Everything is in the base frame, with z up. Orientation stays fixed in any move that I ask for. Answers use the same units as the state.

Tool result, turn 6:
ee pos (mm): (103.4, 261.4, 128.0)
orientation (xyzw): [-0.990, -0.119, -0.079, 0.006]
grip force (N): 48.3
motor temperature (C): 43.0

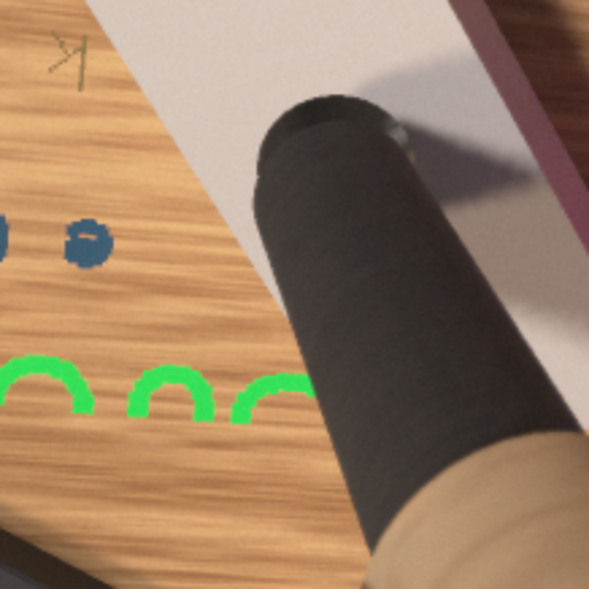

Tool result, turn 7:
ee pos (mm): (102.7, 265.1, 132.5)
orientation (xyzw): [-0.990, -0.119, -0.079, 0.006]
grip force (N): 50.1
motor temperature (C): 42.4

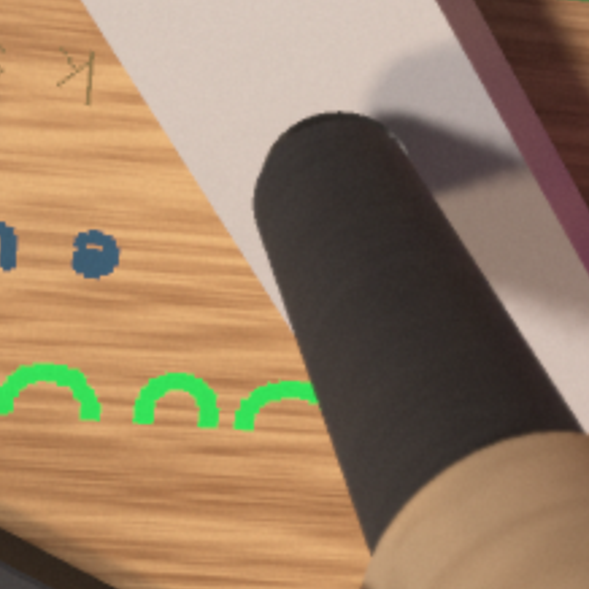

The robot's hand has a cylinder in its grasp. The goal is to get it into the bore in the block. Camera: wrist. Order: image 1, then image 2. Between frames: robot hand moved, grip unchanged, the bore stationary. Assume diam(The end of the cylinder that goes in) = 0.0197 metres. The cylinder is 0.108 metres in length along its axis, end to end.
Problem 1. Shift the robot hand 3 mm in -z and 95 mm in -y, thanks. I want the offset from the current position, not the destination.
(0.0, -95.0, -3.0)
